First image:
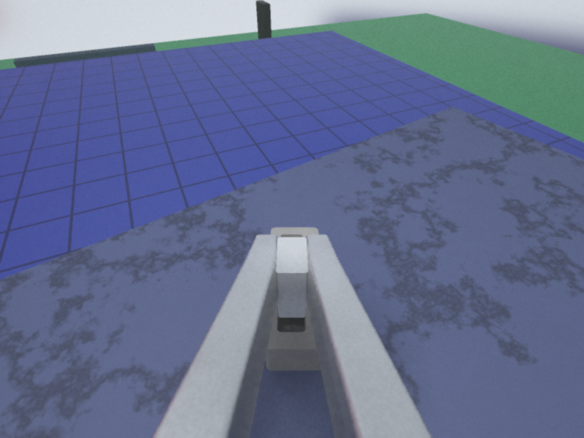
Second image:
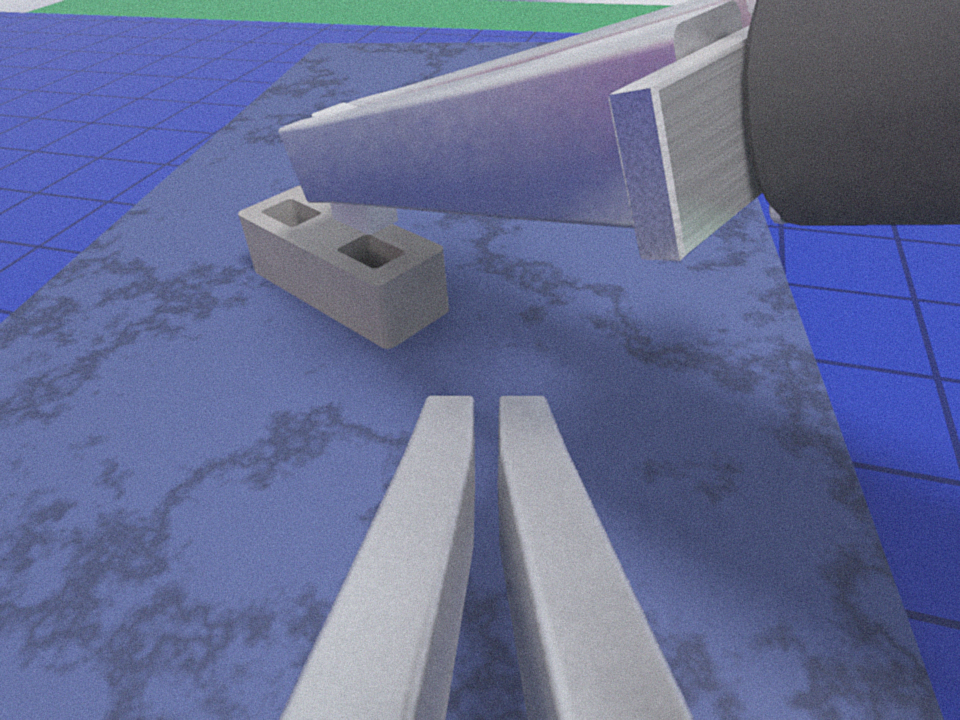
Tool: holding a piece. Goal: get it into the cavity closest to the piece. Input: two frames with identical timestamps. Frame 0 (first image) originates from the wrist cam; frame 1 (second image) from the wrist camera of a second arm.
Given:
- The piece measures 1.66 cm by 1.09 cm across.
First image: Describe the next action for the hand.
It's lined up and straight, so guide it straight in.
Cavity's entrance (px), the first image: [291, 312]
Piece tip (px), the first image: [292, 299]
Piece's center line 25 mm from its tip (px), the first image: [292, 261]
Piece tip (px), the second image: [365, 219]
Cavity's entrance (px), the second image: [370, 250]
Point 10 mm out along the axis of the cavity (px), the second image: [365, 219]
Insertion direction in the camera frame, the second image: [0.04, 0.77, 0.64]
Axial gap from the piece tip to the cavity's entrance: 10 mm
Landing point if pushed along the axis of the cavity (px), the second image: [370, 250]
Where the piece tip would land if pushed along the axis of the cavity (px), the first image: [291, 312]
